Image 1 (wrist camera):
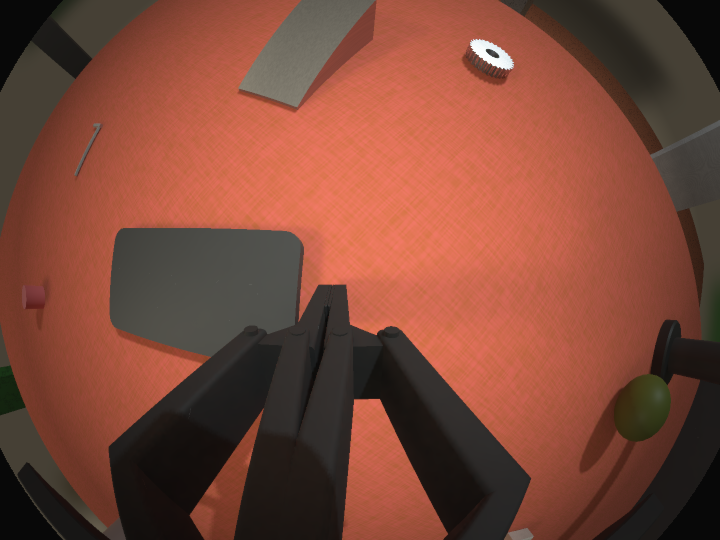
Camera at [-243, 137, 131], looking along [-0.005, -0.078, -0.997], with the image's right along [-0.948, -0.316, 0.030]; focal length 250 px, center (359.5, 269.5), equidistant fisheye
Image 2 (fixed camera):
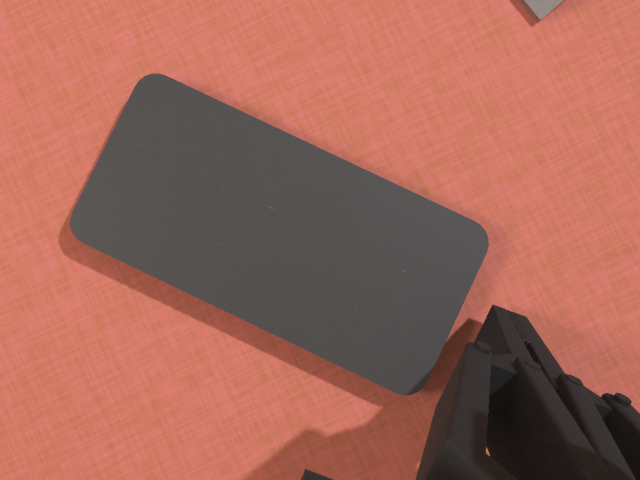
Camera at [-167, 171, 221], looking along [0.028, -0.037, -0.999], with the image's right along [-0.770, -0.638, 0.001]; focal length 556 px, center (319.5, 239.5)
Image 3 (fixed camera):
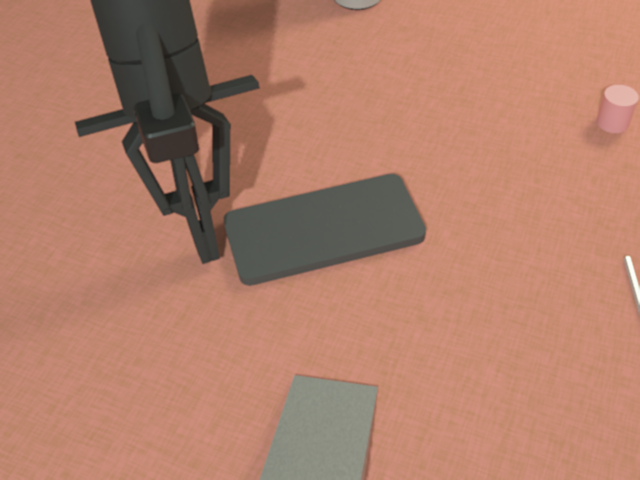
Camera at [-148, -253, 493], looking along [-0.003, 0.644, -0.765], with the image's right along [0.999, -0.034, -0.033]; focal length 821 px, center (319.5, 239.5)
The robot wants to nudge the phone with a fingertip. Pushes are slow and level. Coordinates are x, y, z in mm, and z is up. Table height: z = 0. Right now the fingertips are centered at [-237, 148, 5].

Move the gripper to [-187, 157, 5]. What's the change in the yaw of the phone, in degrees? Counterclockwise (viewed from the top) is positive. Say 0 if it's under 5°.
0
